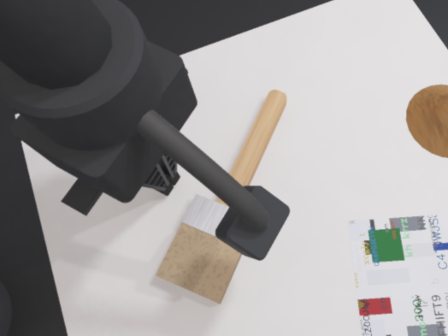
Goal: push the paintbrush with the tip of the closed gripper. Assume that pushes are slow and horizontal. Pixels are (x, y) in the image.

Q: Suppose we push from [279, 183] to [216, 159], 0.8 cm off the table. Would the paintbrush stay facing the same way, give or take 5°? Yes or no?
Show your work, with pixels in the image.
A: In the image, it goes mostly left.
The center of mass is at [226, 207].
The push's line passes above the center of mass.
Pushing left, above the center of mass, turns it counterclockwise.
Answer: No
